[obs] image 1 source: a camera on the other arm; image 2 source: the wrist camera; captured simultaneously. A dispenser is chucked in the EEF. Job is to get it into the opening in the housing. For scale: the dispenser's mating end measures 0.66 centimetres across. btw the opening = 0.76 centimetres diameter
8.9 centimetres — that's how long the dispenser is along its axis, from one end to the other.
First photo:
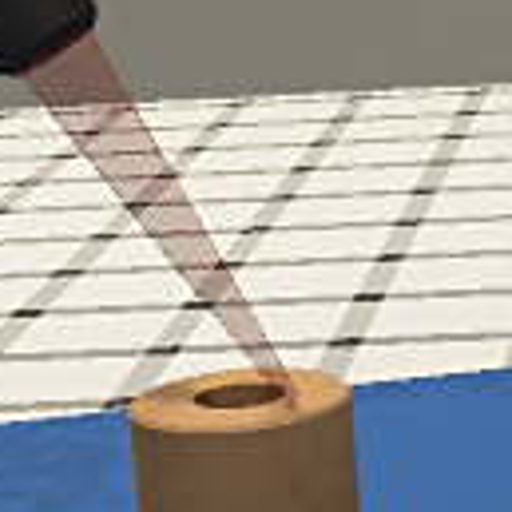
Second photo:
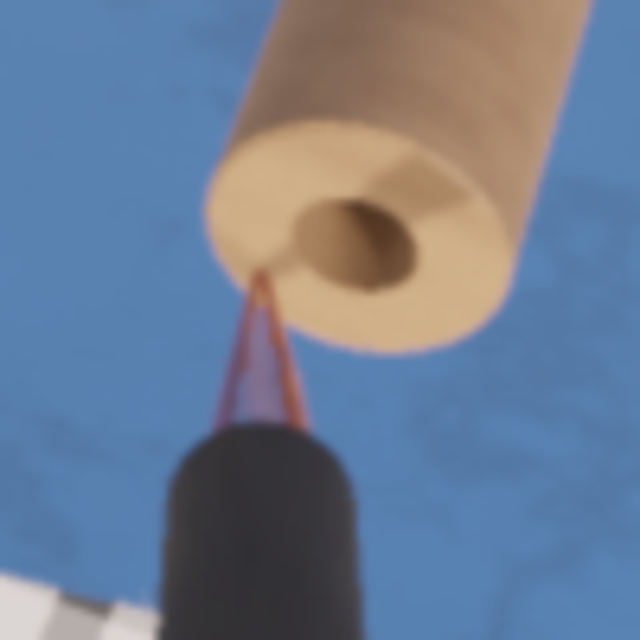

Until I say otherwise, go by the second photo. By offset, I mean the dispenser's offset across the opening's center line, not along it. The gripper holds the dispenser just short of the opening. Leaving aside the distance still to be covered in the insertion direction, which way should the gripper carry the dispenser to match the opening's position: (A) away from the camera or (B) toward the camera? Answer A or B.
B

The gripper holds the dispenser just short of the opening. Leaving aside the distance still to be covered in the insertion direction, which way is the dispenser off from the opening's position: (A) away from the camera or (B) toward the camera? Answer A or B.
A

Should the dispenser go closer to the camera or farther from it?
Closer

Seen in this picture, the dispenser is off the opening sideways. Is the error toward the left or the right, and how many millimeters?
Toward the left, 4.5 mm

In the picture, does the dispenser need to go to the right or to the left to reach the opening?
It needs to go to the right.

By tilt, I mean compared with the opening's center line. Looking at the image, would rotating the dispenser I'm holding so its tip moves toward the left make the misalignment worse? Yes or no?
Yes

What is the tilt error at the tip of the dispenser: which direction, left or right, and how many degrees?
Left, 7°

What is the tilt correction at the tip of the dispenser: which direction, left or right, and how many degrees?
Right, 7°

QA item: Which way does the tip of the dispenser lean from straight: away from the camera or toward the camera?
The tip leans 30° away from the camera.
